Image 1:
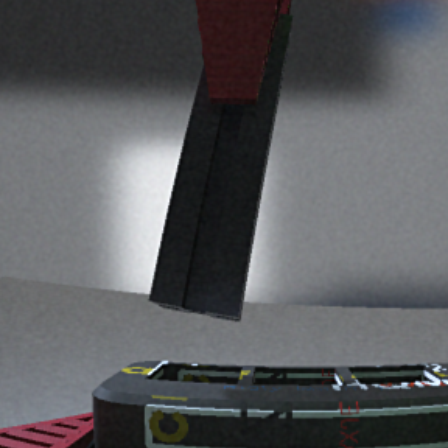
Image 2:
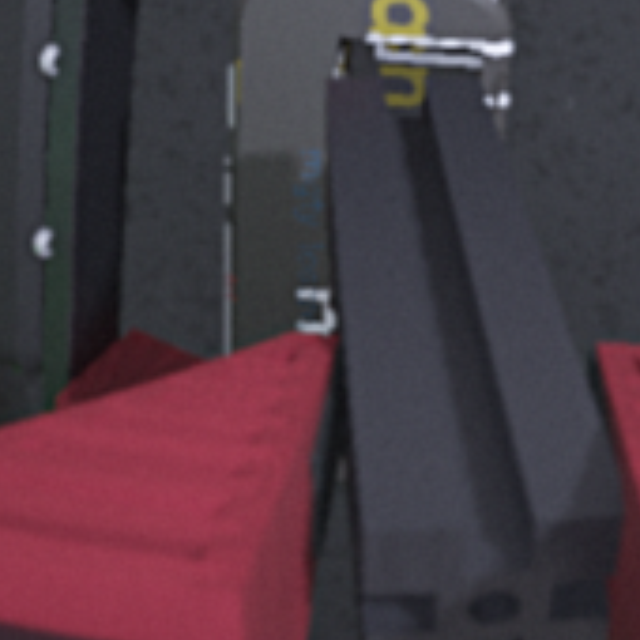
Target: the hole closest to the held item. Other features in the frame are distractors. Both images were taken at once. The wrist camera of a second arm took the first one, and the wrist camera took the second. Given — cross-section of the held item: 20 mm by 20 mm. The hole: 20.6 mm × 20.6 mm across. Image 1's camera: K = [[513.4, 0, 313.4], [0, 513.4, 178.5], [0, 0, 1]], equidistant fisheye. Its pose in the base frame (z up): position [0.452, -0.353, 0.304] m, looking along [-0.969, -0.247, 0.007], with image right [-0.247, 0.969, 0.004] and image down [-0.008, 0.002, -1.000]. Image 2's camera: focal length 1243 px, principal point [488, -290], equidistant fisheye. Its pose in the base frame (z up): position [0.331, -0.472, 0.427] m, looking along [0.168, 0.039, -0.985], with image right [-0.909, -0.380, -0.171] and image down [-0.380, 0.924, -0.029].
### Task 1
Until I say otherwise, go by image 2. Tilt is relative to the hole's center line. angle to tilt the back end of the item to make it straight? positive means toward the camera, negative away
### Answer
+6.4°

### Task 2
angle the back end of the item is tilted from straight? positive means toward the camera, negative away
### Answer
-6.4°

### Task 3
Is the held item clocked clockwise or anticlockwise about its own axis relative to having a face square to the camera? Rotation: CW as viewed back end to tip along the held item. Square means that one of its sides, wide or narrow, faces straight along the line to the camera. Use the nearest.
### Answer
clockwise

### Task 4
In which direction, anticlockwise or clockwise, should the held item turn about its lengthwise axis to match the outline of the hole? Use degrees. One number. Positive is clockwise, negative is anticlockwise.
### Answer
1.6

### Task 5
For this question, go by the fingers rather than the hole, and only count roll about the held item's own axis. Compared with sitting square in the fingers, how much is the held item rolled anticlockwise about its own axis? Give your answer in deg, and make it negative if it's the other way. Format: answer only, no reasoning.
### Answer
-0.6

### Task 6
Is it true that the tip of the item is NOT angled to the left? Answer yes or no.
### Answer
no

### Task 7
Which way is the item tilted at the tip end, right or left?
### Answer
Left
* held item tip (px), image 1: [197, 312]
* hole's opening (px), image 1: [197, 372]
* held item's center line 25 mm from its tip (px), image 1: [216, 212]
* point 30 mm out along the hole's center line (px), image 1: [198, 247]
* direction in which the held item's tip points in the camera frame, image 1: [-0.13, 0.93, -0.34]
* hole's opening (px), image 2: [406, 110]
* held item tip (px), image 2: [401, 145]
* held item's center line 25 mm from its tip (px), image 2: [420, 247]
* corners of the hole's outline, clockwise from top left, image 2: [338, 36], [483, 46], [474, 180], [332, 170]
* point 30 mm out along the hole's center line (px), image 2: [390, 188]
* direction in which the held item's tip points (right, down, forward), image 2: [-0.15, -0.15, 0.98]
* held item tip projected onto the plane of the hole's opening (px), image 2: [408, 110]
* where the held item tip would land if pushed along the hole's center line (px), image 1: [197, 372]
